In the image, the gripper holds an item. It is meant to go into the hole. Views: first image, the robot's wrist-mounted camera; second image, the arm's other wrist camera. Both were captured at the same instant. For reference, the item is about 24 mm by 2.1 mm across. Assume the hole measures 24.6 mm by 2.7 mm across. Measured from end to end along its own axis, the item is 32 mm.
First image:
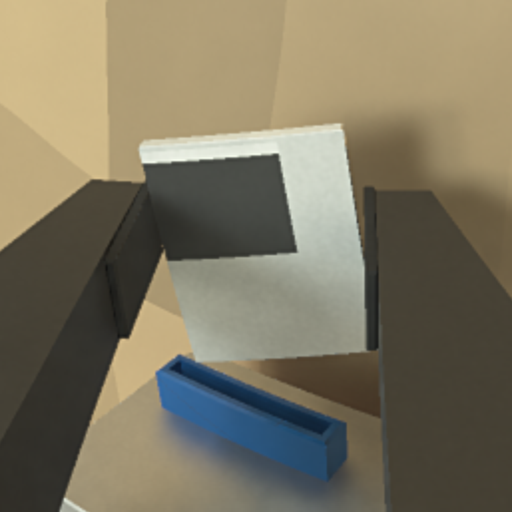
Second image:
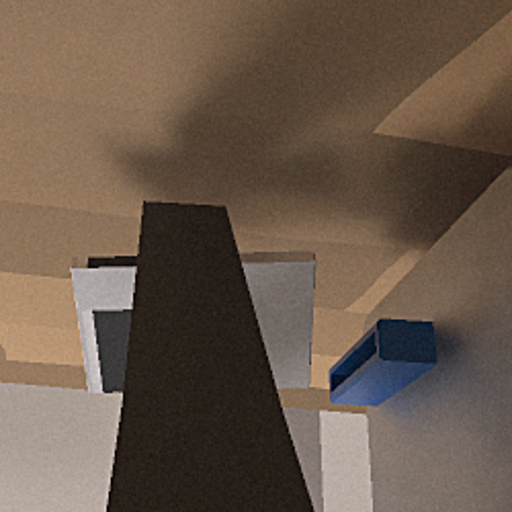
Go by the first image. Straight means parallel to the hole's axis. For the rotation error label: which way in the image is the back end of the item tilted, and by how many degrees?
Left, 8°
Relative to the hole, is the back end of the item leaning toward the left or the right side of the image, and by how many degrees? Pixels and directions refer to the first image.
Toward the left side, 8 degrees
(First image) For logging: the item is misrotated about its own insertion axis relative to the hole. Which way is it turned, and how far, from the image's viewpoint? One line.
counterclockwise 29 degrees
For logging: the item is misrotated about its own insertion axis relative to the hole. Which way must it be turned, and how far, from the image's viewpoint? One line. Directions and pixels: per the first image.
clockwise 29 degrees
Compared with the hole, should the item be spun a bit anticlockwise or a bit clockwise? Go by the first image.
clockwise
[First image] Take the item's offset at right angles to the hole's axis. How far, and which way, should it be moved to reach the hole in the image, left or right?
6 mm left
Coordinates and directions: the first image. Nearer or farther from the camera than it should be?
farther
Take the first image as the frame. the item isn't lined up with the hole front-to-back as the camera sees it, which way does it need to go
forward, toward the camera
